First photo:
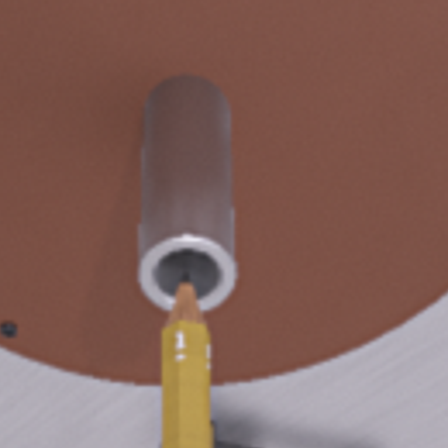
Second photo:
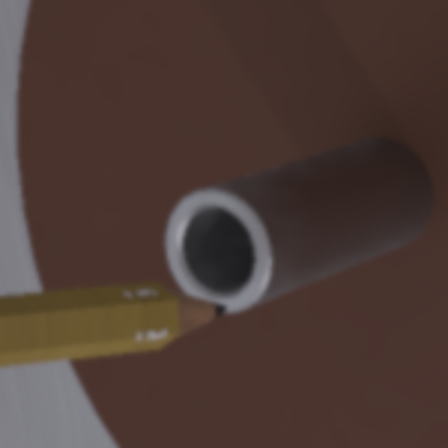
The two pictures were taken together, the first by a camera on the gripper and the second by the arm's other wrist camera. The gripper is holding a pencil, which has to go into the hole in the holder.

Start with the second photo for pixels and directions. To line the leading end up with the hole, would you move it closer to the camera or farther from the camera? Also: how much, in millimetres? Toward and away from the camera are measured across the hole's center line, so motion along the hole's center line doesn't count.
4.4 mm farther
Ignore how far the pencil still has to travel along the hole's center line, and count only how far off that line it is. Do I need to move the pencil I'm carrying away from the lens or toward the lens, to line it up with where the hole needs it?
I need to move it away from the lens.
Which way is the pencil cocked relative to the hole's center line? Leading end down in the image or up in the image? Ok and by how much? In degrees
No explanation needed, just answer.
11° down
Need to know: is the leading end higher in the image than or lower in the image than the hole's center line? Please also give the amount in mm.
7.2 mm lower
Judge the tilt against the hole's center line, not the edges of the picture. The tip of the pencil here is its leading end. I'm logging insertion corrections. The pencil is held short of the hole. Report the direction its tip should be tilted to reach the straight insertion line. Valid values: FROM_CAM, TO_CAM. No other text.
FROM_CAM
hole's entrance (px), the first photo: (187, 278)
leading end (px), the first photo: (185, 272)
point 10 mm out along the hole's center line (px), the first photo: (187, 322)
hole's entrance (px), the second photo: (215, 251)
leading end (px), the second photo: (224, 308)
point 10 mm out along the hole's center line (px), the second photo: (167, 268)
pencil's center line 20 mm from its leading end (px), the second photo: (100, 321)
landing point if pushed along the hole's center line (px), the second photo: (260, 294)
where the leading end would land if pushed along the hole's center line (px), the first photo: (185, 238)
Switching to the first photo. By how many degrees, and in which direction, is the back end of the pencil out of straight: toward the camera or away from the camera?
13°, away from the camera
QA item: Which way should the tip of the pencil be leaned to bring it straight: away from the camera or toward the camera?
The tip should be leaned 13° away from the camera.
